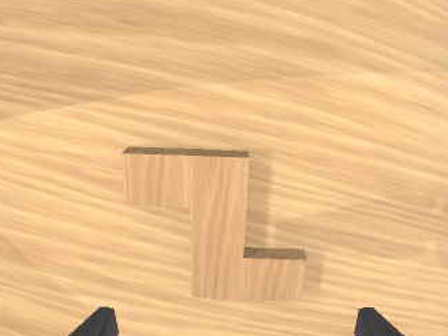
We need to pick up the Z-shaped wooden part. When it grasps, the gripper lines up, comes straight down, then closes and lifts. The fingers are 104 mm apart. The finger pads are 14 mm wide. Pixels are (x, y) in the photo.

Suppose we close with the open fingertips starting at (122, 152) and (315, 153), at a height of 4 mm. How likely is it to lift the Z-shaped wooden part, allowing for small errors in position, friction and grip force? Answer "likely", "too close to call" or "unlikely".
too close to call
